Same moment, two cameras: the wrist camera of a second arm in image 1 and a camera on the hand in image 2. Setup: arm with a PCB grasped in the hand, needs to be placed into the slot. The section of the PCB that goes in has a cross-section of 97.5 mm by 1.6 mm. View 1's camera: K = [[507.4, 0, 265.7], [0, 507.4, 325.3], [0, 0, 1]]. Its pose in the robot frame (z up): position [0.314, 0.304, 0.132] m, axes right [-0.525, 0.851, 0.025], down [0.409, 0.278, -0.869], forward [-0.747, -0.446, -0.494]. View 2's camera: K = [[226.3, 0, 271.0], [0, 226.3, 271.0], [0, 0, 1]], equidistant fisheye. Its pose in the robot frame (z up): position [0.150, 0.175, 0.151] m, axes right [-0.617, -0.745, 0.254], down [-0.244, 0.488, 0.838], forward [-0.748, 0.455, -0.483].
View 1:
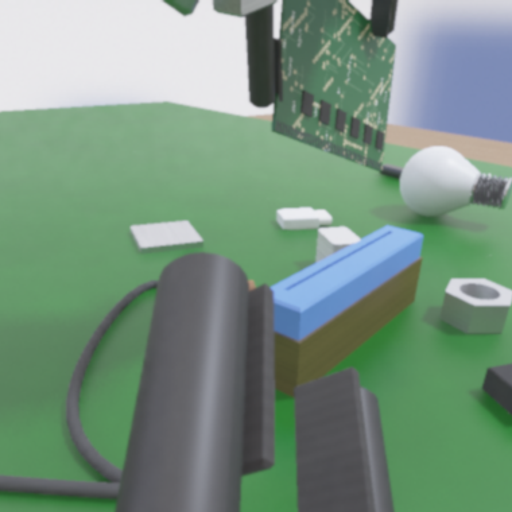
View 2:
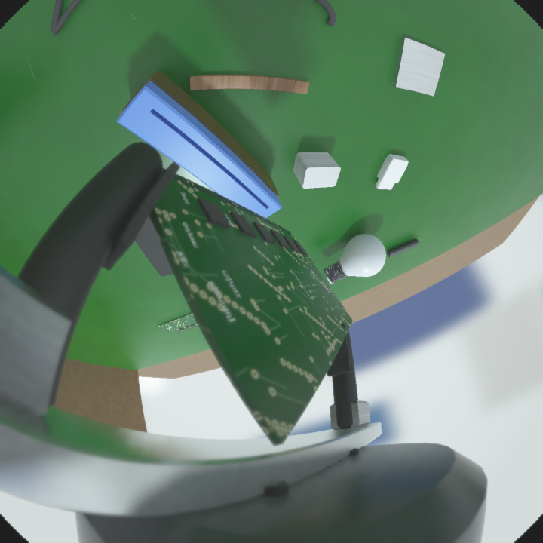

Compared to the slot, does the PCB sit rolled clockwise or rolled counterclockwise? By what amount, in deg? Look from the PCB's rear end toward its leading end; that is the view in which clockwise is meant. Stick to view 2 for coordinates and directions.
counterclockwise, 1°
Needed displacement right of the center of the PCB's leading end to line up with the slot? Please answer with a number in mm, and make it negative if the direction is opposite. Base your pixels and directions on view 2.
-6.6
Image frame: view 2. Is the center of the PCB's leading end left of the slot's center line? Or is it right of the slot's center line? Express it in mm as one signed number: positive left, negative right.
-6.6
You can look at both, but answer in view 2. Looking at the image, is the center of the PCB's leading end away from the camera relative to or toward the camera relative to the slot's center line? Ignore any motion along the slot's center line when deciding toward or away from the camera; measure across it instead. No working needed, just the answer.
toward
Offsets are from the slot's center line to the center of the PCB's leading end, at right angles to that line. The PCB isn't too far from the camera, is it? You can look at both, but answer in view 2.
No, it isn't.
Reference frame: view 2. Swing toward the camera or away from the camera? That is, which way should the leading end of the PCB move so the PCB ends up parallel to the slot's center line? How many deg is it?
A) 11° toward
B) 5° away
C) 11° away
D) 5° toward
C
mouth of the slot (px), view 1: (345, 256)
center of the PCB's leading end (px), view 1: (336, 155)
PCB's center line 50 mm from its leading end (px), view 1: (348, 32)
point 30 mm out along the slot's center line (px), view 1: (352, 194)
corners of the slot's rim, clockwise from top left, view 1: (286, 287), (387, 231), (391, 232), (290, 288)
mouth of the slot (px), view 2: (219, 165)
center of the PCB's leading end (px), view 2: (244, 209)
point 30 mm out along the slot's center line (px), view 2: (226, 199)
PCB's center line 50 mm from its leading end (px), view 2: (320, 320)
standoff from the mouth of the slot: 46.1 mm
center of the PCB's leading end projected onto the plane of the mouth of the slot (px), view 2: (229, 152)
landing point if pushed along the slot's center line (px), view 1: (327, 253)
